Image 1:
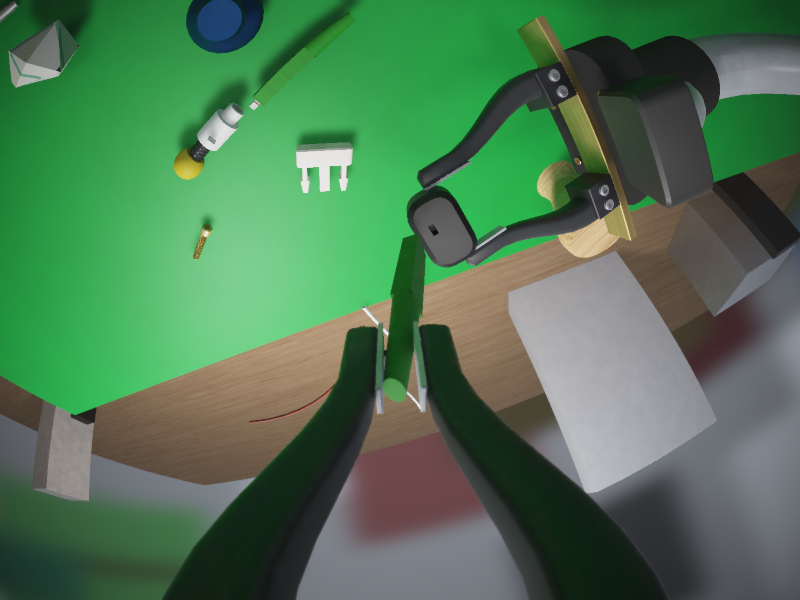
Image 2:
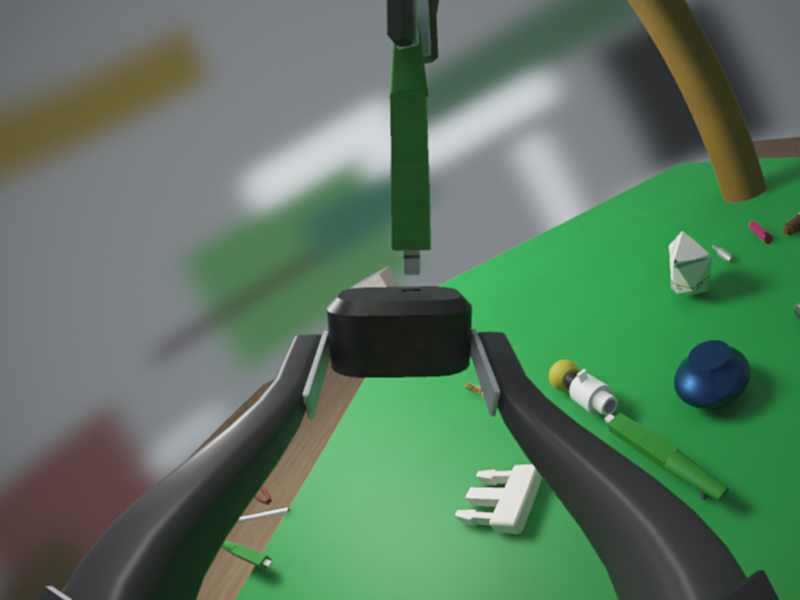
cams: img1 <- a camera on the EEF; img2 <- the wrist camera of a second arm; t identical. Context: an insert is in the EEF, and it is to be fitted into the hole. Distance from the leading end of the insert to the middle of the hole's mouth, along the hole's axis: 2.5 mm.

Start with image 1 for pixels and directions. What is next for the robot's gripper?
Tilt the insert's back end 5.9° right, pivoting on its tip. Twist it 11.8° counterclockwise, as seen from its back end. Move the insert 8.0 mm right and 1.8 mm to the near side. Then guide it straight in.

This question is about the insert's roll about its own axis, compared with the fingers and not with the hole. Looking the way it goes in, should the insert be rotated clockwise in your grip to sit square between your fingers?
Yes
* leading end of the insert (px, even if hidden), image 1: [415, 240]
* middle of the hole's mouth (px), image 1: [433, 230]
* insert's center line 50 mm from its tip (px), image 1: [406, 307]
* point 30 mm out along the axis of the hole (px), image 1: [442, 255]
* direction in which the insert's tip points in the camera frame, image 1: [0.09, -0.51, 0.86]
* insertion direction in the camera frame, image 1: [0.00, -0.46, 0.89]
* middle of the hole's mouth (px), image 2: [410, 290]
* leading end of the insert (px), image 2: [412, 274]
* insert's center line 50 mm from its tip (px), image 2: [408, 93]
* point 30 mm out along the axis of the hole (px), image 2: [409, 161]
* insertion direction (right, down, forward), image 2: [0.01, 0.98, 0.21]
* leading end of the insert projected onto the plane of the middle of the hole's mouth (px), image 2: [412, 284]
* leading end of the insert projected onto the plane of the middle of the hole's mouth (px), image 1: [415, 238]
